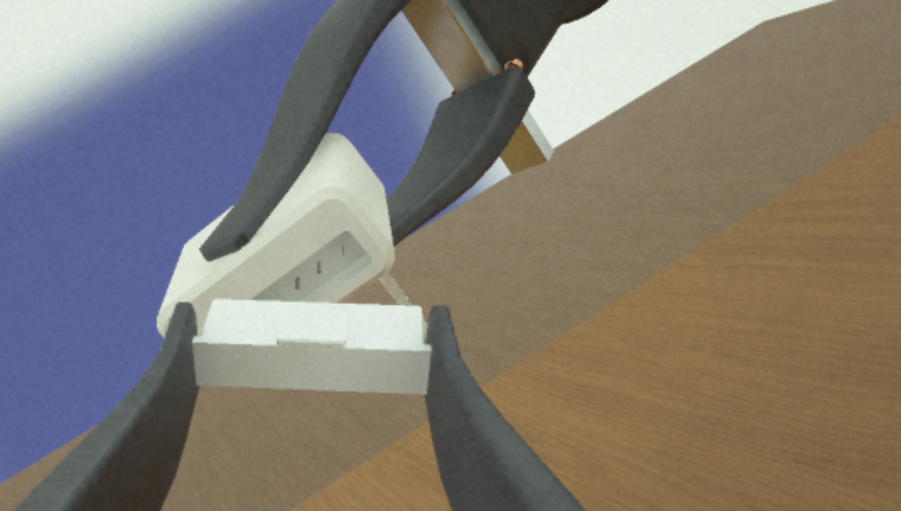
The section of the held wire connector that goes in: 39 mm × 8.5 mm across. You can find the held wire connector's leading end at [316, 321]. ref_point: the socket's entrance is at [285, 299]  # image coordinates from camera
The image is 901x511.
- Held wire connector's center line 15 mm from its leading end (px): [310, 365]
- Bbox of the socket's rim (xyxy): [202, 228, 374, 362]
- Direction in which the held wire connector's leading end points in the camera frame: [0.07, -0.58, 0.81]
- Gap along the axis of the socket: 18 mm
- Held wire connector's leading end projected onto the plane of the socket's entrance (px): [317, 278]
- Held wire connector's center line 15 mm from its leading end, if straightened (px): [314, 363]
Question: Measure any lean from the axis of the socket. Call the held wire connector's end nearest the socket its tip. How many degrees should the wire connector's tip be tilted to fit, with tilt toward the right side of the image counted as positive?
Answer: -2°
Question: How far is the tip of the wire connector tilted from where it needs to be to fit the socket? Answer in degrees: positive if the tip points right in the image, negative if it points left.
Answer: +2°
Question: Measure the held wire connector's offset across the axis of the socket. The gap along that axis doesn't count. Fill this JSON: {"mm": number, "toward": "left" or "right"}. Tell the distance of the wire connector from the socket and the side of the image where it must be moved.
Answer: {"mm": 6, "toward": "left"}
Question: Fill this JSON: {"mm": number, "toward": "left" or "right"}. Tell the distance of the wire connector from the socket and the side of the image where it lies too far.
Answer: {"mm": 6, "toward": "right"}
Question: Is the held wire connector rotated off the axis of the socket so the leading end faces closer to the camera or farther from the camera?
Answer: Closer
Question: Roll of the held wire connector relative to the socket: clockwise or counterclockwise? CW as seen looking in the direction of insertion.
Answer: Clockwise
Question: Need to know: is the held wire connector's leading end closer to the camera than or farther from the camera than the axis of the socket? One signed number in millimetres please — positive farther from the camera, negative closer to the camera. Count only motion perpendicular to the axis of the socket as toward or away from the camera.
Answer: -5
